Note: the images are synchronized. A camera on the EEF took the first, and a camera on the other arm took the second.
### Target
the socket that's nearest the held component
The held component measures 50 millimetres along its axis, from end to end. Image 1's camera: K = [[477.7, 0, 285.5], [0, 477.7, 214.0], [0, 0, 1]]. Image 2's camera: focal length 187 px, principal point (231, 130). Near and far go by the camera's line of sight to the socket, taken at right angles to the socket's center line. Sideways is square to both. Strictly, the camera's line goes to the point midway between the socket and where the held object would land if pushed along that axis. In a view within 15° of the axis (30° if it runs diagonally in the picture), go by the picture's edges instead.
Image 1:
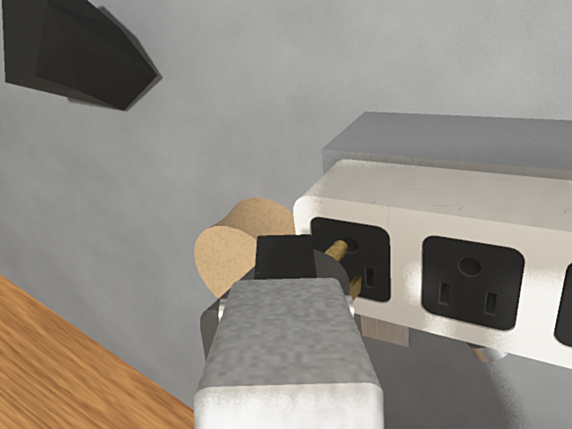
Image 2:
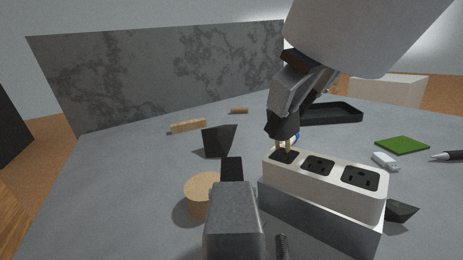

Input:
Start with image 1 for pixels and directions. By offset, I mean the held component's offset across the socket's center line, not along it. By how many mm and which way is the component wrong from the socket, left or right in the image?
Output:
1.9 mm left
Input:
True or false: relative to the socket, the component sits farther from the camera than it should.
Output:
False
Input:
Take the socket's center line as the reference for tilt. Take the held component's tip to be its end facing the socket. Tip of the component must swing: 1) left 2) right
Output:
1
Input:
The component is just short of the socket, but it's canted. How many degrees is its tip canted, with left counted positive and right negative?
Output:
-4°
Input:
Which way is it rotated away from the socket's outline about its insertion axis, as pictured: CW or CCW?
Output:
CW
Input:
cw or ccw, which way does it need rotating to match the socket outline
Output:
ccw
